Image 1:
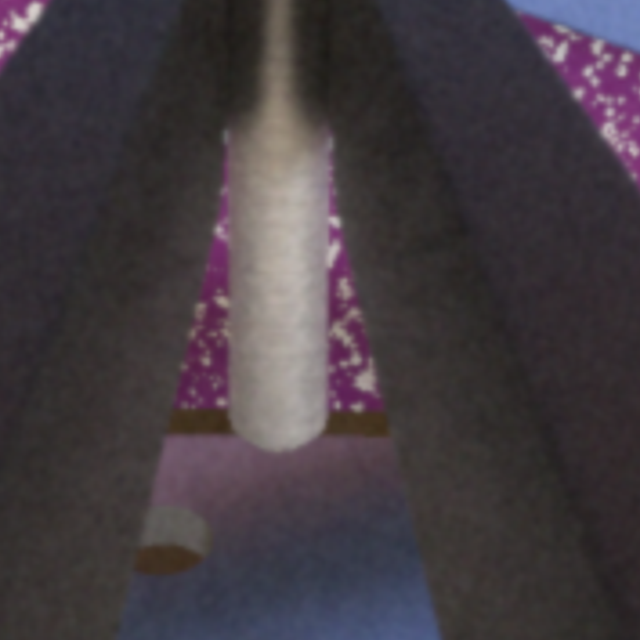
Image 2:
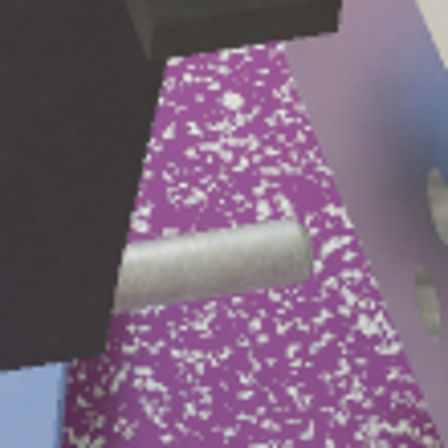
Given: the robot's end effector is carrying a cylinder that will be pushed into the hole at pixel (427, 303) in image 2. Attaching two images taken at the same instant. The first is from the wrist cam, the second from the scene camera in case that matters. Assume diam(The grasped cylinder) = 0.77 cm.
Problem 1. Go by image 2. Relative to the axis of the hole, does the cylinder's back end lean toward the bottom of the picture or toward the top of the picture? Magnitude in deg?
0°
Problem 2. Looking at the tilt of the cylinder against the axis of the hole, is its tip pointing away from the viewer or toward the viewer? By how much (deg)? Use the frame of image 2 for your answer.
1° away
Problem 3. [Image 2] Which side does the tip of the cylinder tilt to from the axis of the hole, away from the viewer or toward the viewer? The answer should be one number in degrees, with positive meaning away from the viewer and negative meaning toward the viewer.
1
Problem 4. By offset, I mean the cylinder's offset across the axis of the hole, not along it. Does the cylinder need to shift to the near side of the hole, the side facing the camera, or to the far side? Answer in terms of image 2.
near
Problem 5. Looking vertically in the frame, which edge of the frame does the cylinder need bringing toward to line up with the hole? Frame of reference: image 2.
The bottom edge
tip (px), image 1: [278, 431]
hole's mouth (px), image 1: [161, 540]
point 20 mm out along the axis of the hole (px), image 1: [159, 327]
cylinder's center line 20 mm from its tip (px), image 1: [278, 208]
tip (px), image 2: [306, 248]
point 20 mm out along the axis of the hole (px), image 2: [263, 331]
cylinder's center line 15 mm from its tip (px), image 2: [184, 268]
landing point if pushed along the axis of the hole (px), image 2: [402, 232]
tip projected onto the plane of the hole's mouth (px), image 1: [276, 555]
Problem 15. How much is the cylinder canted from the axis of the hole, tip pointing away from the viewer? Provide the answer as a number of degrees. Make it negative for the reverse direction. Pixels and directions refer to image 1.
1
